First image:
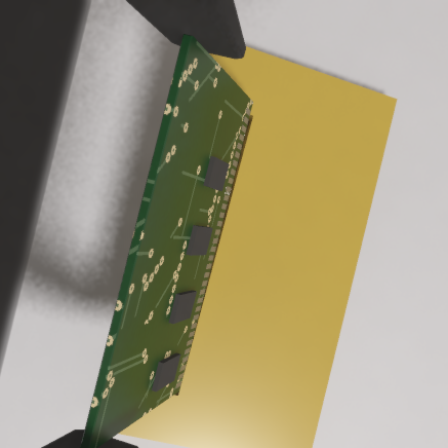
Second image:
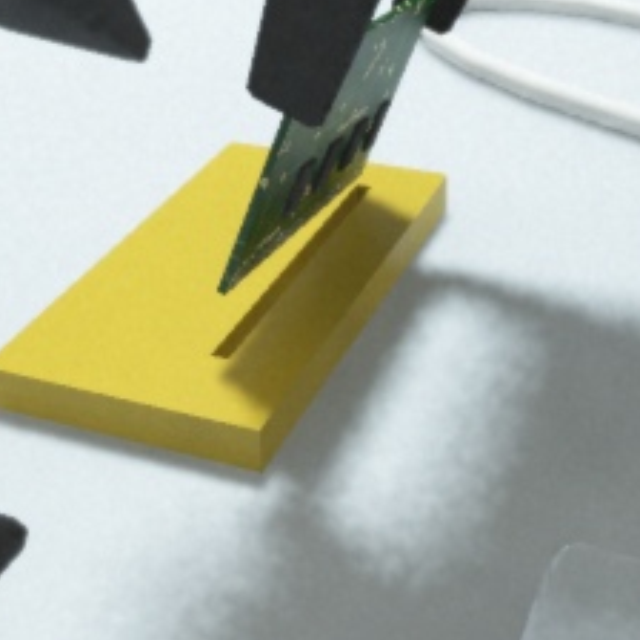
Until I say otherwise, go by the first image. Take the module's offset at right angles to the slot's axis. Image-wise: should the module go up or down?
Down
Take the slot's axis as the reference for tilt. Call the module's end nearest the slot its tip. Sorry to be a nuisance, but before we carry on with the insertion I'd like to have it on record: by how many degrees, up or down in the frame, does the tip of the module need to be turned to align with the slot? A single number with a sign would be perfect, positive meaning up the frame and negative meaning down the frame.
-2°
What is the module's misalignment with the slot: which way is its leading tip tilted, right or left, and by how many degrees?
Right, 21 degrees
